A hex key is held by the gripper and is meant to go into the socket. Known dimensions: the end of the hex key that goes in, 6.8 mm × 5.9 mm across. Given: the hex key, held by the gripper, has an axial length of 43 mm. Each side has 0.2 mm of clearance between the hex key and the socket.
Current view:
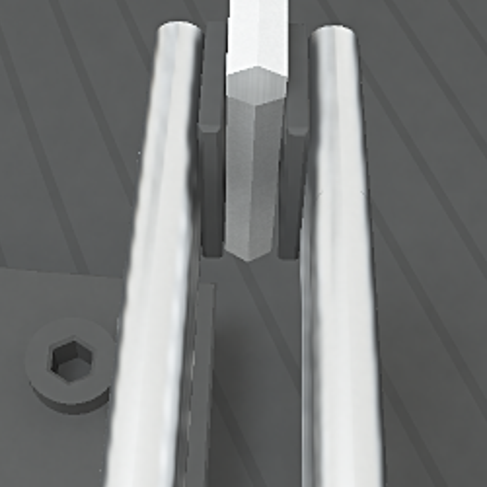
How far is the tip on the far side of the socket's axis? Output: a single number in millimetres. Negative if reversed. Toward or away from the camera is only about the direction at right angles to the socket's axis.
2
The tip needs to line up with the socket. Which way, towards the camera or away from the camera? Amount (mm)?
2 mm towards
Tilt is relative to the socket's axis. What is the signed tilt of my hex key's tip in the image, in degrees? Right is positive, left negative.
2°
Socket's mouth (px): [71, 359]
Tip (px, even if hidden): [248, 240]
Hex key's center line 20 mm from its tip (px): [252, 160]
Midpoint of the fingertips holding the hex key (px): [255, 91]
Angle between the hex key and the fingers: 82°
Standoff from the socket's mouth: 34 mm
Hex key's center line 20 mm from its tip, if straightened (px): [257, 160]
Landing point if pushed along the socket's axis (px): [236, 338]
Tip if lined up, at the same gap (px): [47, 265]
